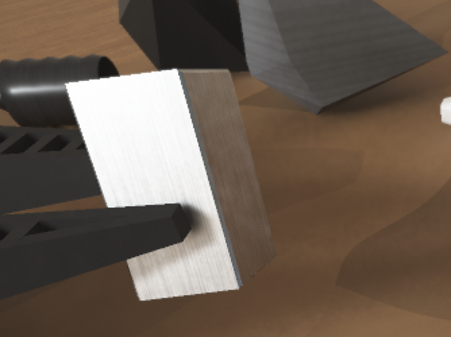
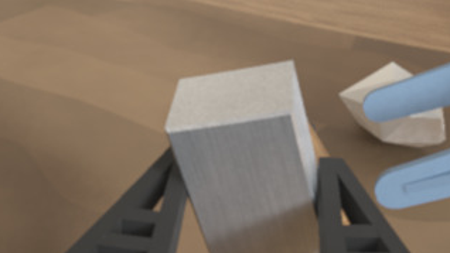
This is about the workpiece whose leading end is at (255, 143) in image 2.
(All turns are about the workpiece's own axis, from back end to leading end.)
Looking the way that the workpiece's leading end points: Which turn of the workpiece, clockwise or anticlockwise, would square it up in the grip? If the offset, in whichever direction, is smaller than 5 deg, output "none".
Clockwise
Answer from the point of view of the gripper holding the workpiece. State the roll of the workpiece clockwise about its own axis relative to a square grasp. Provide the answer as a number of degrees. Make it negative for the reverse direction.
-16.0
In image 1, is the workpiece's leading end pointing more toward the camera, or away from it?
Toward
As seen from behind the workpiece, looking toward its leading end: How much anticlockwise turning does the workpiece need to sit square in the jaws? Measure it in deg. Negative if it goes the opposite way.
-16.0
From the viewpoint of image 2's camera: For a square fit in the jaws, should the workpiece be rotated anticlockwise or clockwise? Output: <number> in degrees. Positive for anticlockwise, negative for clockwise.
-16.0
